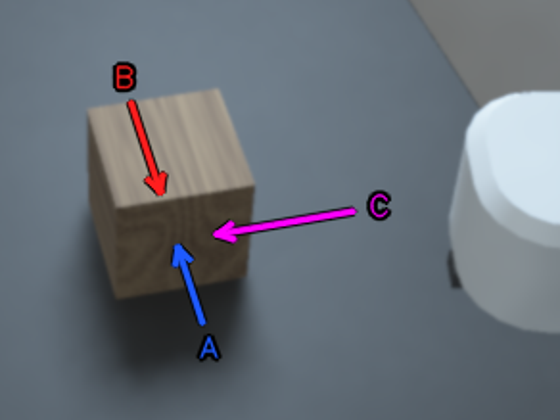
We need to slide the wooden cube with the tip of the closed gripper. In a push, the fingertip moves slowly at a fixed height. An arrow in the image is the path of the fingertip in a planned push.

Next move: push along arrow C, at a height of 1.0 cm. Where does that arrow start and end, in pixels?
From (352, 211) to (217, 234)

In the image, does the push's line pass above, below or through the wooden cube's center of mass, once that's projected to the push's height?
Below it

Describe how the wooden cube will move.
It slides, and turns clockwise by about 15° (seen from above).
